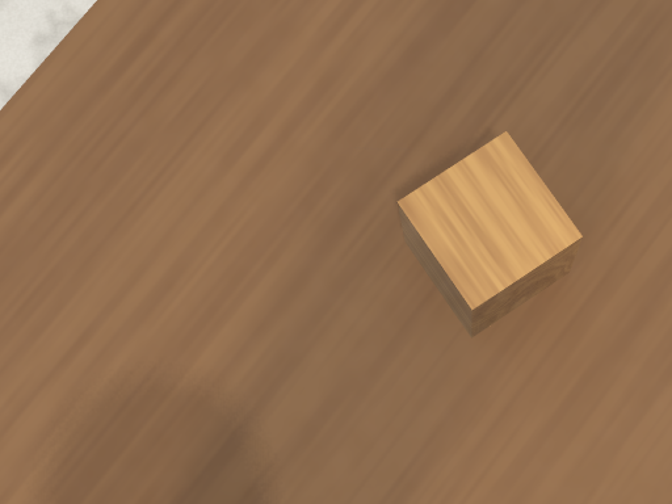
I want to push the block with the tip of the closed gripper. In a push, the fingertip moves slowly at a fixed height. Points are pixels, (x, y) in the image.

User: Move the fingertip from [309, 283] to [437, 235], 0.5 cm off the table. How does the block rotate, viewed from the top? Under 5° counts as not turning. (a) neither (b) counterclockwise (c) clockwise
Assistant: c
